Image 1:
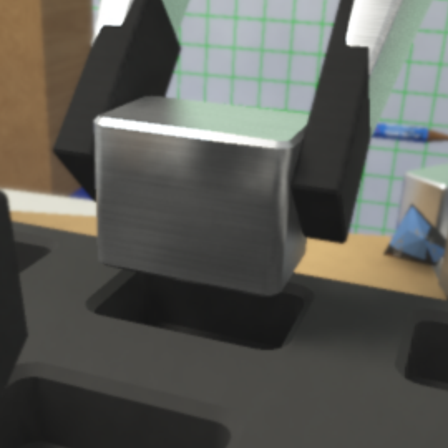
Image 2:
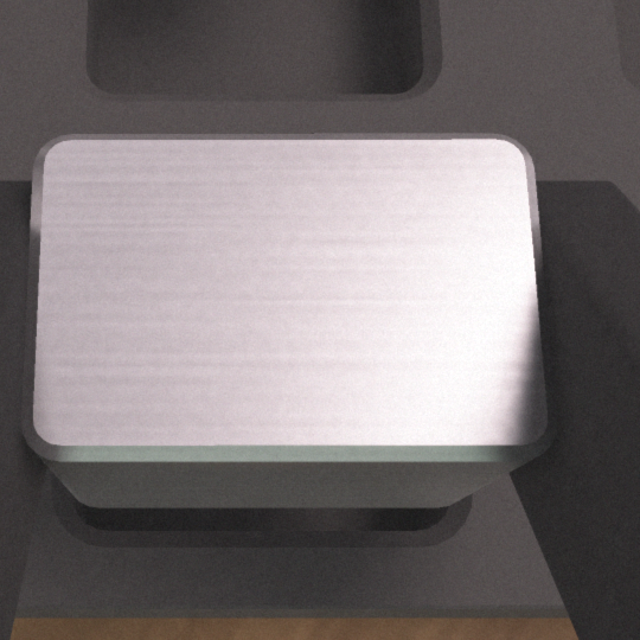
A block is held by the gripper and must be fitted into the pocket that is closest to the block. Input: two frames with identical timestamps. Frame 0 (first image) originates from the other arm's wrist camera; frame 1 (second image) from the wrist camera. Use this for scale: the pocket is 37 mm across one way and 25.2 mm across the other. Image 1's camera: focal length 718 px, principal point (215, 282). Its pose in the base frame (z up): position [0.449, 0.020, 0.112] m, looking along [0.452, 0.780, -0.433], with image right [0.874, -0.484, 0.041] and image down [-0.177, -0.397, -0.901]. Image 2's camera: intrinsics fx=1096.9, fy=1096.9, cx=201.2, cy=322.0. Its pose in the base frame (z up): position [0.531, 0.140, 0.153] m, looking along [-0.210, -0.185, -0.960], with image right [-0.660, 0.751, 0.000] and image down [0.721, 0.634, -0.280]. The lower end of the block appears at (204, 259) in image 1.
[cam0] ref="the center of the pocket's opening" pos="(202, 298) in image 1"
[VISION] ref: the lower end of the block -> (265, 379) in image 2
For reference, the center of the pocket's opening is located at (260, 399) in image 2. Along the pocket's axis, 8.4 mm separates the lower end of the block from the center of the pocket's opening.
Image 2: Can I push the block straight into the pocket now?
Yes. It's lined up and straight, so slide it straight in.
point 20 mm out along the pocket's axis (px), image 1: (206, 201)
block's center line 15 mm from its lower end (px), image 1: (207, 183)
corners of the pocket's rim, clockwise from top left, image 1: (87, 307), (143, 258), (309, 289), (276, 348)
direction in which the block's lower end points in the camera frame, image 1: [-0.04, 0.90, 0.43]
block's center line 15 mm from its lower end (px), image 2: (275, 335)
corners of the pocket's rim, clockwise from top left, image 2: (76, 278), (441, 278), (457, 528), (68, 528)
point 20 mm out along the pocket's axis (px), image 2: (273, 346)
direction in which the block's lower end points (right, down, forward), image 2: [0.00, 0.28, 0.96]
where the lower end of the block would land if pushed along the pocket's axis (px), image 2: (260, 399)
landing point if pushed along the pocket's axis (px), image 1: (202, 298)

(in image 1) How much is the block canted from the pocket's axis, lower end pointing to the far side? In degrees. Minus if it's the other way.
0
